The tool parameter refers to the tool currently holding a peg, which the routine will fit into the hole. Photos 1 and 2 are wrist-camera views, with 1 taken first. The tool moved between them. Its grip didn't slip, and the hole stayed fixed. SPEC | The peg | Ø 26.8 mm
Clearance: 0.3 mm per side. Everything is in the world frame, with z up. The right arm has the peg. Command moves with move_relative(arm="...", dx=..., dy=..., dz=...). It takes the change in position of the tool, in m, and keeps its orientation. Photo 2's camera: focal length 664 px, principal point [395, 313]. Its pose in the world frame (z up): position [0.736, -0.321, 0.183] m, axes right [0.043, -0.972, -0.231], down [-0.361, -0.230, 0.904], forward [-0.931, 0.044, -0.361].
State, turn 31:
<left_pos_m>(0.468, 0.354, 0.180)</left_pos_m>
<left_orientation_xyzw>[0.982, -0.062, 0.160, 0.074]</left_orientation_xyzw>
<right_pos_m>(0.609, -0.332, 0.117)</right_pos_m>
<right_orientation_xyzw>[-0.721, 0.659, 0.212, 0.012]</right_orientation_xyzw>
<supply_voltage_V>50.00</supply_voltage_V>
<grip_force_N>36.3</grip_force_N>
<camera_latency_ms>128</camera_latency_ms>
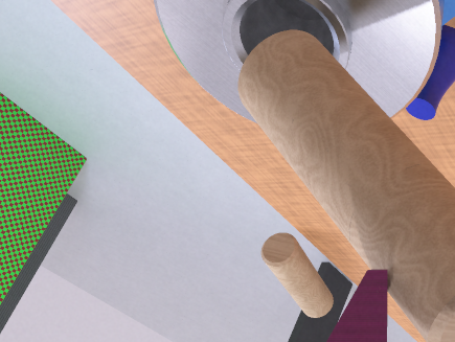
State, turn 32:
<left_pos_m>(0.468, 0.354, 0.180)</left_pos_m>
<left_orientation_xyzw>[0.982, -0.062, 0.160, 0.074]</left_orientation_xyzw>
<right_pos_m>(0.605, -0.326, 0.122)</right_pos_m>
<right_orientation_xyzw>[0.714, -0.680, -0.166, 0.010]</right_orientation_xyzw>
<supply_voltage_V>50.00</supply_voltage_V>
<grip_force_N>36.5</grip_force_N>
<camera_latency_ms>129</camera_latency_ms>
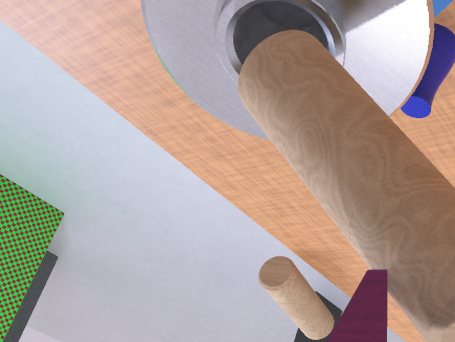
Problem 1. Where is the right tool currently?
(0.605, -0.326, 0.122)
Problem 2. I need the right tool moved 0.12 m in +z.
move_relative(arm="right", dx=0.000, dy=0.000, dz=0.120)
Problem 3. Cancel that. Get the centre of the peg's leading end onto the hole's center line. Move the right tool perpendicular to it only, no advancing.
move_relative(arm="right", dx=-0.001, dy=0.001, dz=0.001)
